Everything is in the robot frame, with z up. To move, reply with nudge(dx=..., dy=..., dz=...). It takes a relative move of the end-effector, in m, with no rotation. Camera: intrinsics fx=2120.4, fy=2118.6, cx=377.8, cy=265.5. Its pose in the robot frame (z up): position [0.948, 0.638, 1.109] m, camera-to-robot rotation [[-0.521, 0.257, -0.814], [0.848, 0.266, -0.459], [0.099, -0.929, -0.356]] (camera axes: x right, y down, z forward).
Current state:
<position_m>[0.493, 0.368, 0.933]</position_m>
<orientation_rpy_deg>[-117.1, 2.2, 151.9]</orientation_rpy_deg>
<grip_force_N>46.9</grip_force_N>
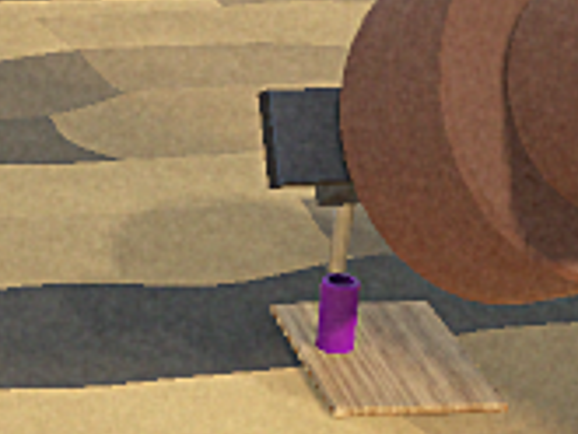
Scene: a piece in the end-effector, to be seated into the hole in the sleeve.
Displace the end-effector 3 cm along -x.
nudge(dx=-0.030, dy=0.000, dz=0.000)
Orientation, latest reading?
[-117.1, 2.2, 151.9]
